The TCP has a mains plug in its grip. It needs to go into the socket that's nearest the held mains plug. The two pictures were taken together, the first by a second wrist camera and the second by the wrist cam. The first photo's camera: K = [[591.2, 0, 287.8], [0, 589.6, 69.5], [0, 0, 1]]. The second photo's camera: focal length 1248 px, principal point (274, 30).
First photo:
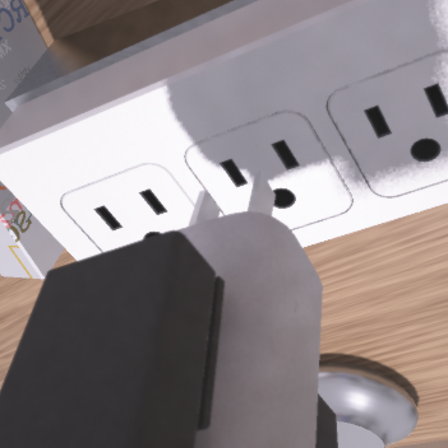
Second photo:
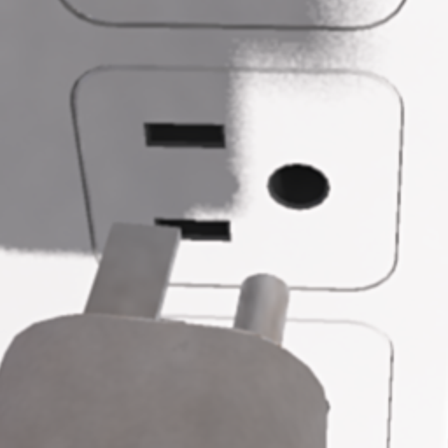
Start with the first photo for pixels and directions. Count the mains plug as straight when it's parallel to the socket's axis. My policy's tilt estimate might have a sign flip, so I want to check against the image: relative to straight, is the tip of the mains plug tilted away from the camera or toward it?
The tip is tilted away from the camera.

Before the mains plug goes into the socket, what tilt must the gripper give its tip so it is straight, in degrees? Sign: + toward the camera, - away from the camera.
+2.8°

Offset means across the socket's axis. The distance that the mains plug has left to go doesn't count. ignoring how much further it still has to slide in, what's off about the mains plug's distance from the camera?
it's too close

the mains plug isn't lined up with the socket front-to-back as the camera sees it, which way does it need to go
back, away from the camera

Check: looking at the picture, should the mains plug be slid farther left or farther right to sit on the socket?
Farther right

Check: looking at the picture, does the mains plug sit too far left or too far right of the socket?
Too far left

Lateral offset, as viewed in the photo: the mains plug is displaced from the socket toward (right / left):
Left

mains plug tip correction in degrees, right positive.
-2.9

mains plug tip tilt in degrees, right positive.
2.9

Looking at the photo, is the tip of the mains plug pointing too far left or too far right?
It's pointing too far right.
